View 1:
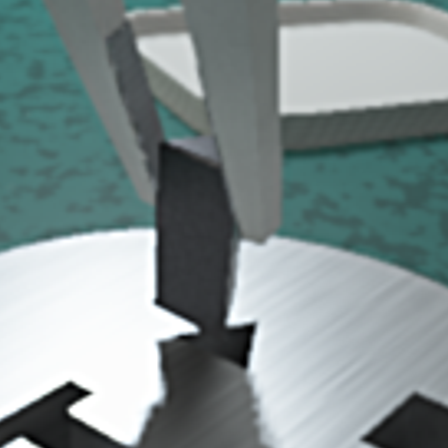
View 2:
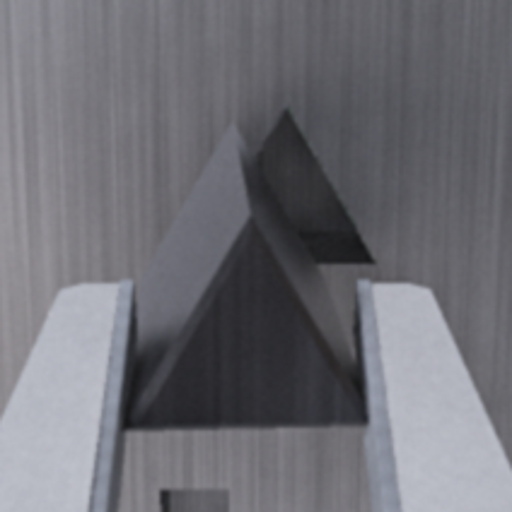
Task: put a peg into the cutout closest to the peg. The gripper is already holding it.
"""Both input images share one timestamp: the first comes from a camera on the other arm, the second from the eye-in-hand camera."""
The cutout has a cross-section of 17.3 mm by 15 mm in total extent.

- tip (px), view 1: [203, 315]
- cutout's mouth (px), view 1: [225, 341]
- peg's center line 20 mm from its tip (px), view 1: [210, 218]
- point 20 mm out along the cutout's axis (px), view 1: [233, 241]
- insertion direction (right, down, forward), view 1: [-0.03, 0.85, 0.52]
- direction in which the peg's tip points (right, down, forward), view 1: [-0.03, 0.81, 0.58]
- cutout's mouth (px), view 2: [286, 213]
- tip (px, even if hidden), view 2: [232, 225]
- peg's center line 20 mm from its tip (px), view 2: [241, 296]
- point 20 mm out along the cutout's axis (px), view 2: [295, 265]
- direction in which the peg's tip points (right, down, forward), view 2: [-0.06, -0.28, 0.96]
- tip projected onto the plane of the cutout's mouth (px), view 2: [232, 217]
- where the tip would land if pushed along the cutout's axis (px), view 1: [202, 331]
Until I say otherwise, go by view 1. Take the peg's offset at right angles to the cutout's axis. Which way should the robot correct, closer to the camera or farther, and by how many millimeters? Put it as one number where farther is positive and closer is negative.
-2.6 mm
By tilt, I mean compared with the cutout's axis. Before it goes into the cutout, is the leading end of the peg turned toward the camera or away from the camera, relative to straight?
away
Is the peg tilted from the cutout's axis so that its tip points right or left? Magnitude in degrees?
0°
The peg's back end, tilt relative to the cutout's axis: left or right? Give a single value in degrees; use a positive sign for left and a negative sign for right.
0
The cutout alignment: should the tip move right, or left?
right
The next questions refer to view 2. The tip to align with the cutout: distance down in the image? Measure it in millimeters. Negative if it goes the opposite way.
-0.4
